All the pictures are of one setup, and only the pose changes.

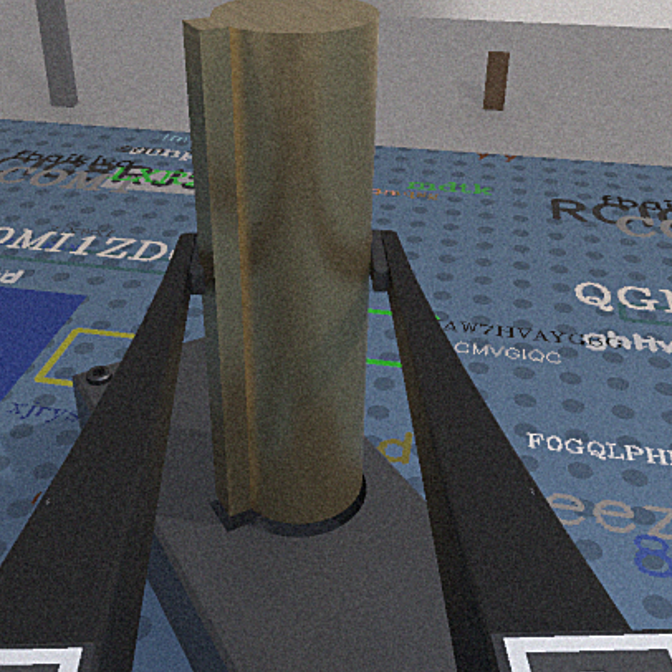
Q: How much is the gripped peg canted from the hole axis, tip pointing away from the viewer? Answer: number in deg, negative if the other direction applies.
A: 0
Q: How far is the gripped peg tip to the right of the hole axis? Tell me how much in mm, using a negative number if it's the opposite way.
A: 0.1
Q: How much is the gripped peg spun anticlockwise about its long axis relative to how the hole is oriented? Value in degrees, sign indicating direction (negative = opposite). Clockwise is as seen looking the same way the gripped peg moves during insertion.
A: -1
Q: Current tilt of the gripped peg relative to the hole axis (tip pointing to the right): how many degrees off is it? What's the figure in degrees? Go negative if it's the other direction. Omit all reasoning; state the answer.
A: 0

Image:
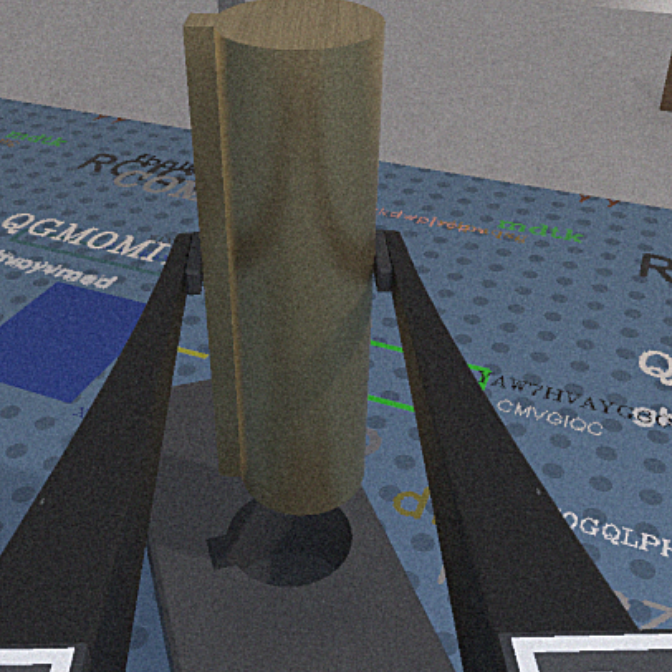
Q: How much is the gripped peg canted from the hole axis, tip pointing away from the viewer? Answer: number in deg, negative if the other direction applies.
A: 2
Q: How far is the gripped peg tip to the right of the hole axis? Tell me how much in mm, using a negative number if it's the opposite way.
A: 3.0
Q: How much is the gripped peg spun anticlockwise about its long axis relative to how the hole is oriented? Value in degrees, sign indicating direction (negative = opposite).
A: -20
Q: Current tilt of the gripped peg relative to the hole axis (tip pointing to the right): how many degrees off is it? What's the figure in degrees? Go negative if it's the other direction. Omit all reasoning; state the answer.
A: 0

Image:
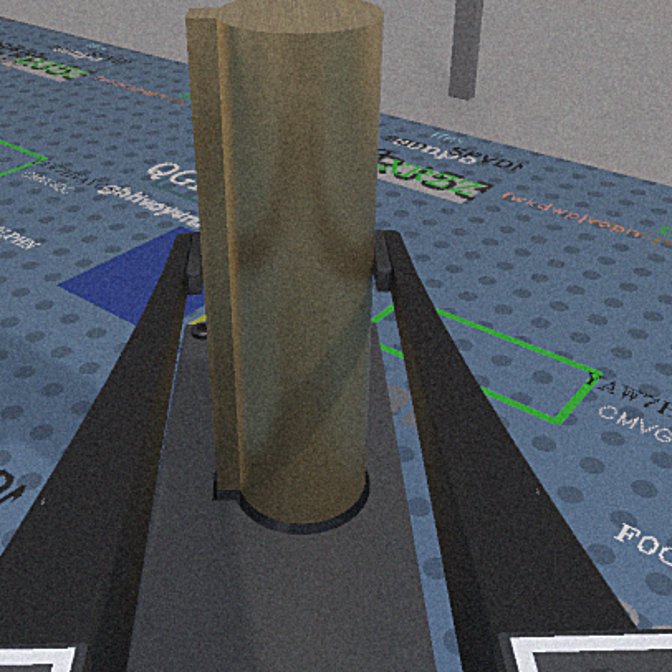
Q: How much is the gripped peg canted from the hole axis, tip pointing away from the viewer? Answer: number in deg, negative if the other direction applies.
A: 0
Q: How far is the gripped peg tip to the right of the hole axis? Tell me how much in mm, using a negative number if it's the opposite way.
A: 0.0
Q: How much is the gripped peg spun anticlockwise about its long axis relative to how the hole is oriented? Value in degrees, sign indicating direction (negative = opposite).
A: 0
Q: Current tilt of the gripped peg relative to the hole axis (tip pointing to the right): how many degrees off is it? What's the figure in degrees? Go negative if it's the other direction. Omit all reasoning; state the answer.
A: 0

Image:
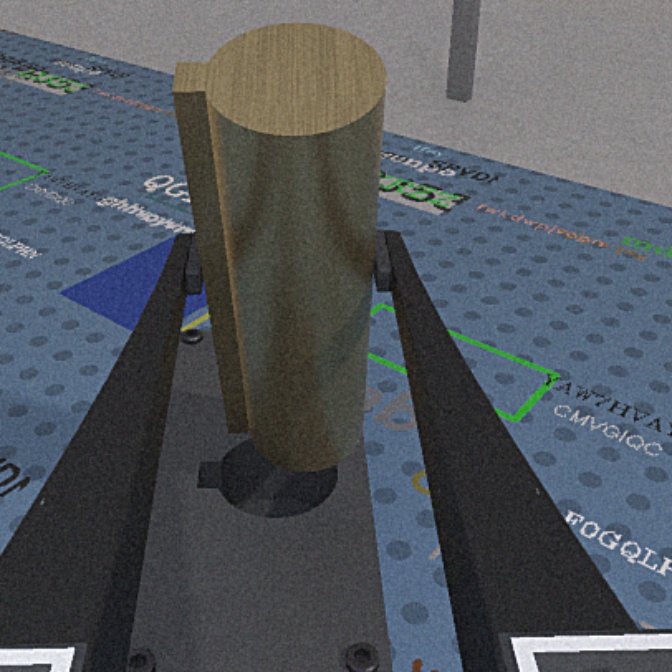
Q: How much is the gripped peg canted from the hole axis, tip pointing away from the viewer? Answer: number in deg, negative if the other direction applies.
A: 20
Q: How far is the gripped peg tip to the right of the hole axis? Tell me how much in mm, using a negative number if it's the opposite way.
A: 6.7
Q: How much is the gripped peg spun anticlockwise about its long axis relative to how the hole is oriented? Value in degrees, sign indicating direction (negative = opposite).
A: -2
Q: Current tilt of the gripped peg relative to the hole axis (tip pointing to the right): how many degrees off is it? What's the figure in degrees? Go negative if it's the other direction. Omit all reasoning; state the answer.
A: 1

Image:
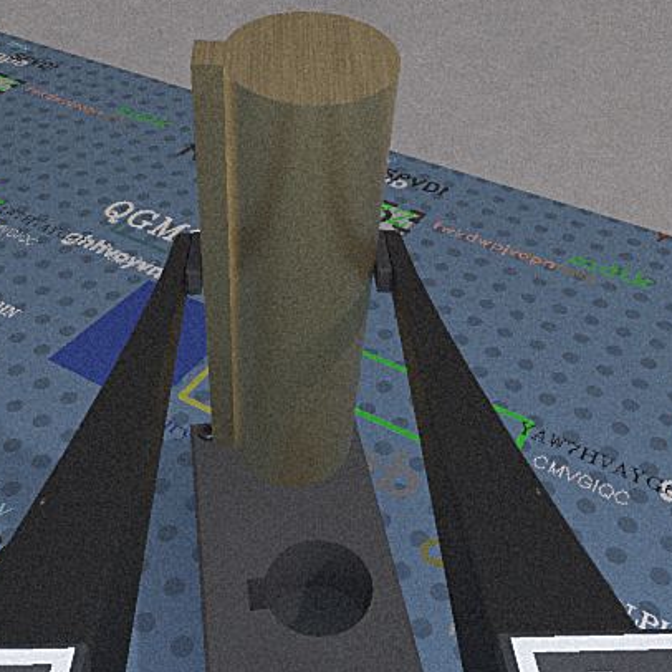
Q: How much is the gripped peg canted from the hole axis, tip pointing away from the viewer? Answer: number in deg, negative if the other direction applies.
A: 8
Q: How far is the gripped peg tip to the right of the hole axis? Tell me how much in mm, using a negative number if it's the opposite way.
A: -7.3
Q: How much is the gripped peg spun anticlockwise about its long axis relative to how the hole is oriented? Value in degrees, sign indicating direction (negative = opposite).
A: -7
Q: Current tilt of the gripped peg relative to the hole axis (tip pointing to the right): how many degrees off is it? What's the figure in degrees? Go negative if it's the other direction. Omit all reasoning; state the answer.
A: -1

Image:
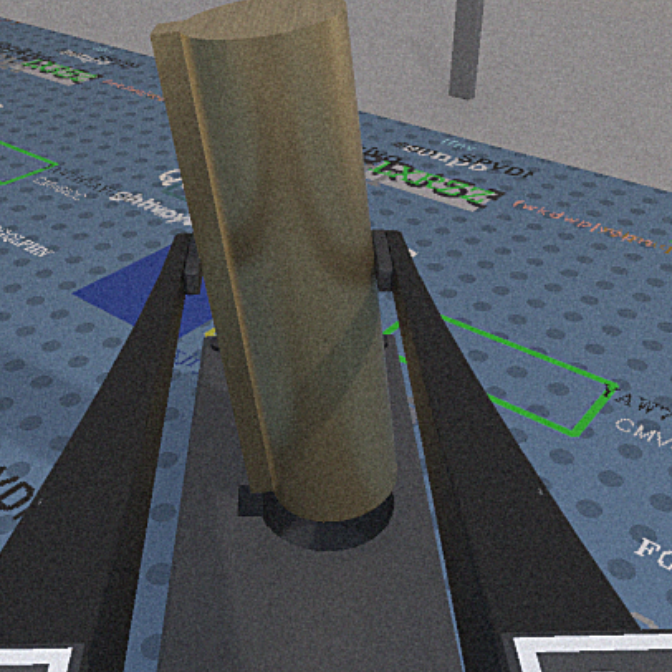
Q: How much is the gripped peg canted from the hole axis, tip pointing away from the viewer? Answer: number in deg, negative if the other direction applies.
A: 0
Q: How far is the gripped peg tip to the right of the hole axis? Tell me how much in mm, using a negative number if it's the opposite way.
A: 1.6
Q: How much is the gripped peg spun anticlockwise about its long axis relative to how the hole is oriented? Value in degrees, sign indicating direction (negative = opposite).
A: -3
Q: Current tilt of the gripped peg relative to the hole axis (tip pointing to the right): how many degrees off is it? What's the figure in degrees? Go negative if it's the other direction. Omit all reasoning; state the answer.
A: 8

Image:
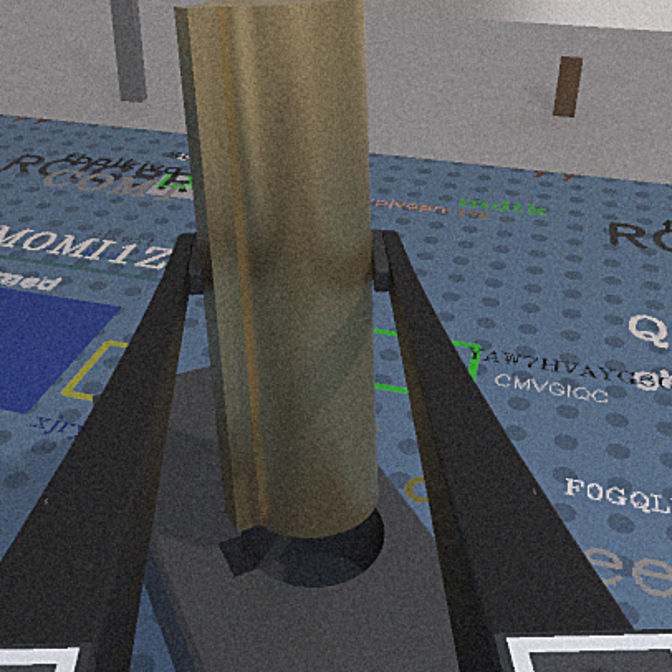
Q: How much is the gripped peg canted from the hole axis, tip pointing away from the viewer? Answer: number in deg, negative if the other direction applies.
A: -8
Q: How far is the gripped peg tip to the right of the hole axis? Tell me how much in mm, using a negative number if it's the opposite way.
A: -0.2
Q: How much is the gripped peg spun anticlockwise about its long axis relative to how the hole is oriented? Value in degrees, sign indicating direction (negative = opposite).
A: 1
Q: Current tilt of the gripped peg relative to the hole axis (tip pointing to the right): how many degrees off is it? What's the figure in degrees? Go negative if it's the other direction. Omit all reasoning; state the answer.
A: 3

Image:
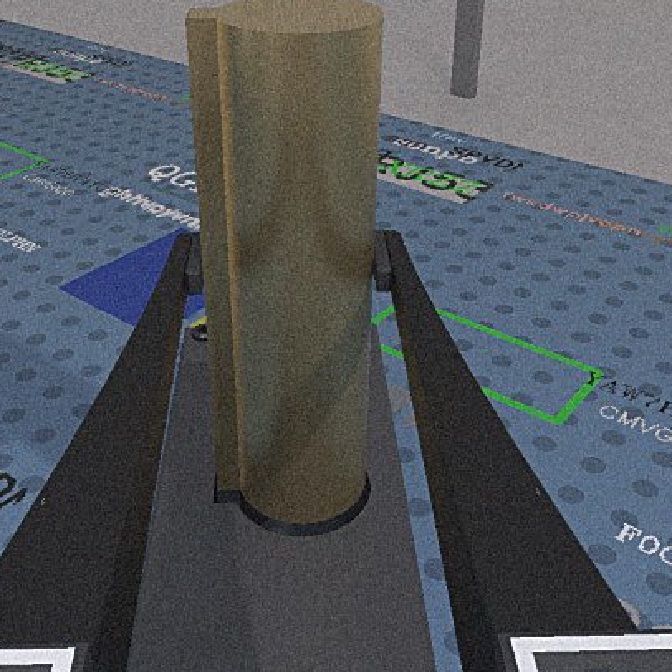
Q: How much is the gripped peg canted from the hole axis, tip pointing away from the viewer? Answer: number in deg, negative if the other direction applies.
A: 0
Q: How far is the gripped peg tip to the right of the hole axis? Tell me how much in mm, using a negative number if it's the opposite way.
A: 0.0
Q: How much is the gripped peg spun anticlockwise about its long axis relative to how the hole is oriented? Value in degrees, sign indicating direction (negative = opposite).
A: 0
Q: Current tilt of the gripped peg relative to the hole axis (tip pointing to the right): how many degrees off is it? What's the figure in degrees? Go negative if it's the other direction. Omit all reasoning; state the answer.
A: 0
